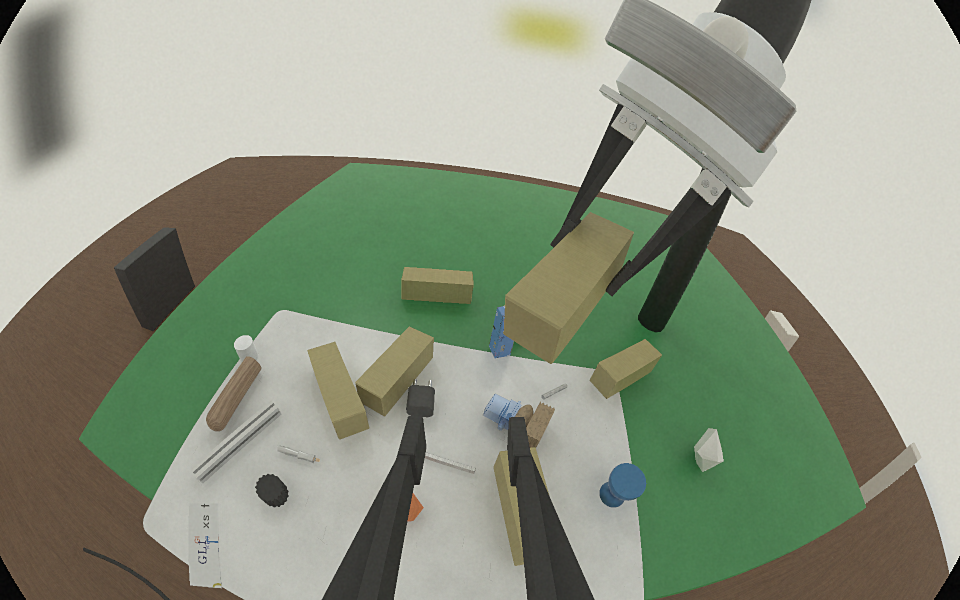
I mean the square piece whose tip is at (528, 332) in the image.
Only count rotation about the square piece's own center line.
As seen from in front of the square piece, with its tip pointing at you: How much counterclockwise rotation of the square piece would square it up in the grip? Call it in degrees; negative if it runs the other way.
-18
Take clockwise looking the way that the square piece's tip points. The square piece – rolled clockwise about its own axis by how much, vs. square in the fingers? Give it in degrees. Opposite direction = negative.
18
